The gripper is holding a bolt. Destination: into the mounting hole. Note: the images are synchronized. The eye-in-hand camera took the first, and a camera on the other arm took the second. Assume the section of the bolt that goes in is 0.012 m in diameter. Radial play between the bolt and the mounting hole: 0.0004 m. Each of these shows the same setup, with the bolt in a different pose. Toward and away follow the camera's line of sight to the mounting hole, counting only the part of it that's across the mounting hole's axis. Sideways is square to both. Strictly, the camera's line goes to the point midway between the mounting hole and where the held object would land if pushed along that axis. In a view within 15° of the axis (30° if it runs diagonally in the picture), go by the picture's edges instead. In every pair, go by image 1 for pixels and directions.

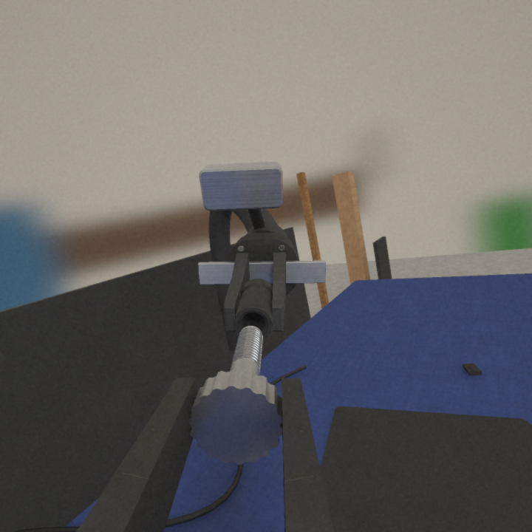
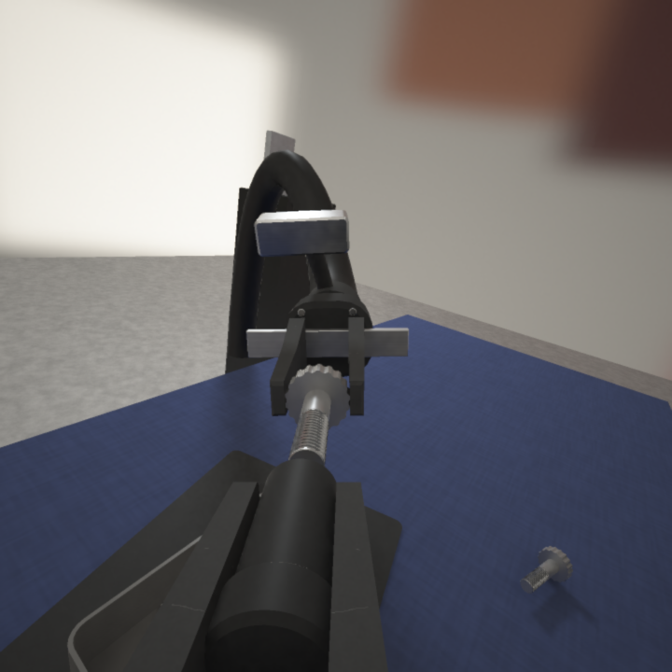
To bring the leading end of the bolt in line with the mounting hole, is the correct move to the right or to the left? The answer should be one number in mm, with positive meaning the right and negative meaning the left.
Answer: 0.0
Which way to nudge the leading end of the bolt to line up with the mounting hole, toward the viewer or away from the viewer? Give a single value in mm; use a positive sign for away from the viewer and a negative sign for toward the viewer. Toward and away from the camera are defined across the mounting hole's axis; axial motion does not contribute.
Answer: 0.0
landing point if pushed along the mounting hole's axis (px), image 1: [252, 325]

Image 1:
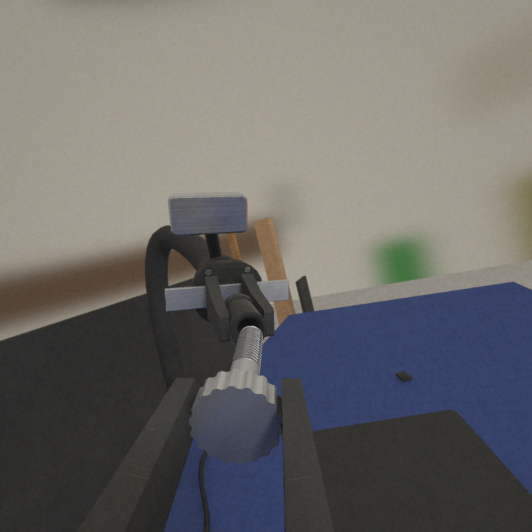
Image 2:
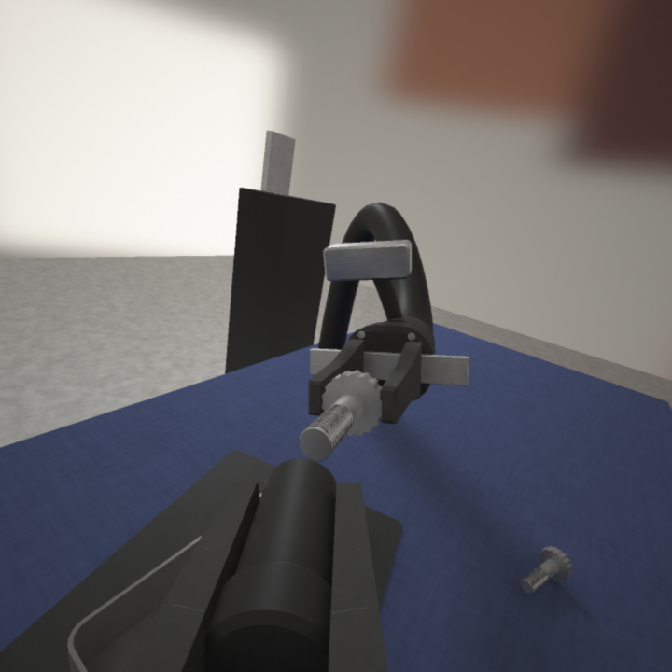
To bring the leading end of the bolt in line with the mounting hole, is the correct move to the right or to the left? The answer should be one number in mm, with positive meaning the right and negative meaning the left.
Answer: +0.8
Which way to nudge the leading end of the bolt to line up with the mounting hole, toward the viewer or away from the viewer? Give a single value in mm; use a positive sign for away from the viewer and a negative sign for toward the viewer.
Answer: +3.8
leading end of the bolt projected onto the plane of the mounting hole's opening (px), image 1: [244, 324]

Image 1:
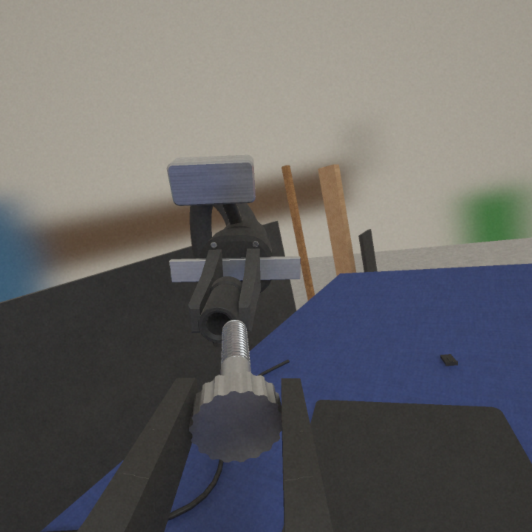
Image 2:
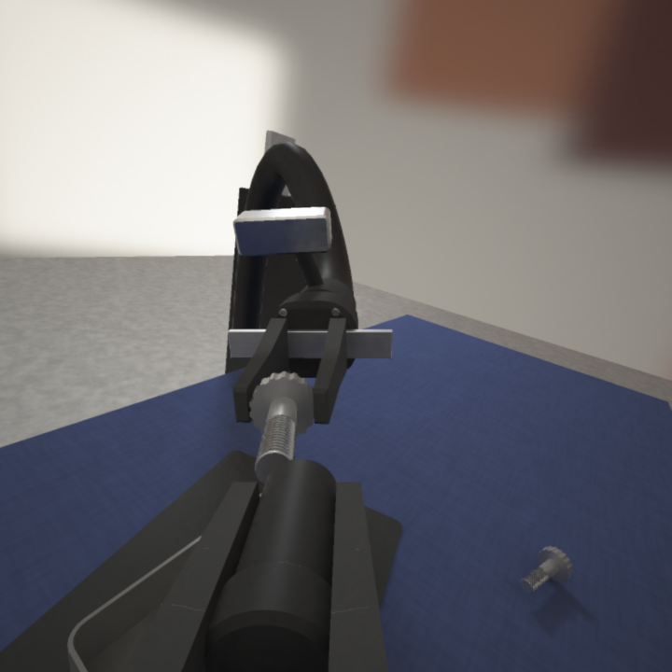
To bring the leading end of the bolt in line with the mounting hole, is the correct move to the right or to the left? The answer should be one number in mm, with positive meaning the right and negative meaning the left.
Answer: -8.4
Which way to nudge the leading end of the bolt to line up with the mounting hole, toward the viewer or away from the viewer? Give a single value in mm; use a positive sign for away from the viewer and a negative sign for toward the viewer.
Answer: +4.0
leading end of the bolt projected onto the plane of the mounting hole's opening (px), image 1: [235, 322]
